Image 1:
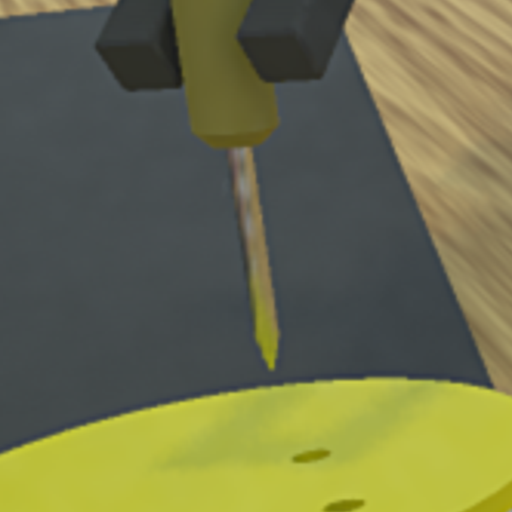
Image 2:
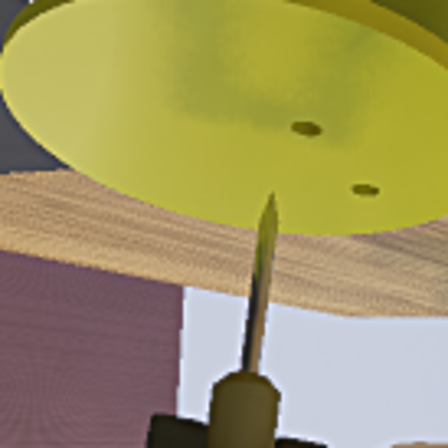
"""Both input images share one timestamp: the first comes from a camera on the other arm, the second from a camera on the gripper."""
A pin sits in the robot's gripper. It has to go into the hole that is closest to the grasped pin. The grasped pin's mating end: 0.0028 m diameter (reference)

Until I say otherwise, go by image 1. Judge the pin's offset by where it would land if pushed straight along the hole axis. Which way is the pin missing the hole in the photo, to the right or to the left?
It's missing it to the left.
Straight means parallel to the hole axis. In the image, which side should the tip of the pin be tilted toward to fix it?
Right
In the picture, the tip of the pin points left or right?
left
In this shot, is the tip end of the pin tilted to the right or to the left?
It's tilted to the left.
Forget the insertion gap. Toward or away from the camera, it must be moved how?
Toward the camera
